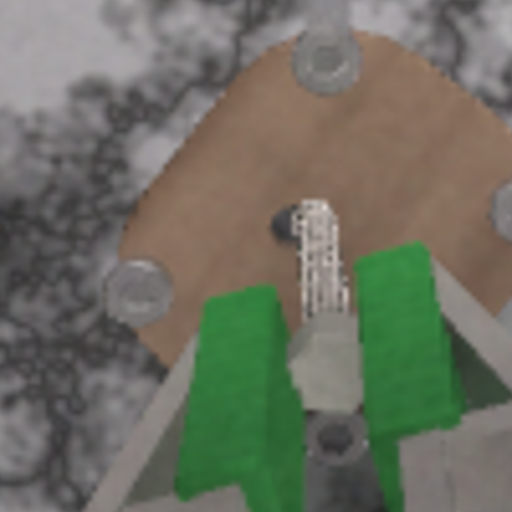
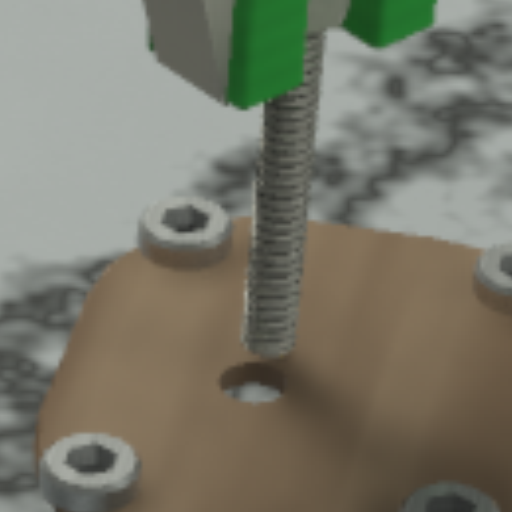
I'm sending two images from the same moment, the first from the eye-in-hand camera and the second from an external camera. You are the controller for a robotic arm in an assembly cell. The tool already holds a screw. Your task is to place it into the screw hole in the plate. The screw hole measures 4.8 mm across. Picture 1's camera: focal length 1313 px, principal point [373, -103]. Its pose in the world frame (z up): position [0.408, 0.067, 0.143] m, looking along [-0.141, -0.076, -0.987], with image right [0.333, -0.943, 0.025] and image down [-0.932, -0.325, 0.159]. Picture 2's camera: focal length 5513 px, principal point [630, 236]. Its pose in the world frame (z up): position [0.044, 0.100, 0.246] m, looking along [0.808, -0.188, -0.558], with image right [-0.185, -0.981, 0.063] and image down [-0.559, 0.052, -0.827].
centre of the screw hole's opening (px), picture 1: [293, 228]
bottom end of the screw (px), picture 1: [314, 216]
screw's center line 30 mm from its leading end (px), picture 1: [333, 369]
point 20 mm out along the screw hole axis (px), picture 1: [285, 325]
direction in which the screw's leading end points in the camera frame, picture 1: [-0.09, -0.14, 0.99]
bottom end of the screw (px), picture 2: [267, 343]
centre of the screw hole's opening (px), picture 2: [253, 382]
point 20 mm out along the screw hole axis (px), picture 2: [260, 144]
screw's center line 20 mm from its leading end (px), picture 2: [291, 98]
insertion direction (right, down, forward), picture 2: [-0.06, 0.83, 0.56]
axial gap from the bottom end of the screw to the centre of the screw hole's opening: 1.6 mm
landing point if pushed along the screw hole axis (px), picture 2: [267, 361]
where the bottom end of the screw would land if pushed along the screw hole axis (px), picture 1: [314, 210]
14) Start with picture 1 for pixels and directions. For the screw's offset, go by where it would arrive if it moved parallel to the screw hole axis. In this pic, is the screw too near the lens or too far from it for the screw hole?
Too near
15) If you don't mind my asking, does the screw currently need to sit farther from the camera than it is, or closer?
farther
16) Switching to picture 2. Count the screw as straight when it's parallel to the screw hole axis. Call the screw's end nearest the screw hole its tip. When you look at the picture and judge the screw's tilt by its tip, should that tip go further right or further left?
The tip should go further right.
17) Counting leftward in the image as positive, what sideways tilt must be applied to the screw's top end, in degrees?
3°
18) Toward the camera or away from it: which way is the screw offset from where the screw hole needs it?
Away
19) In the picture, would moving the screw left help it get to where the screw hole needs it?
Yes
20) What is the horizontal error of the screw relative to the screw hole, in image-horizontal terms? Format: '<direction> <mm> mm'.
right 0.9 mm
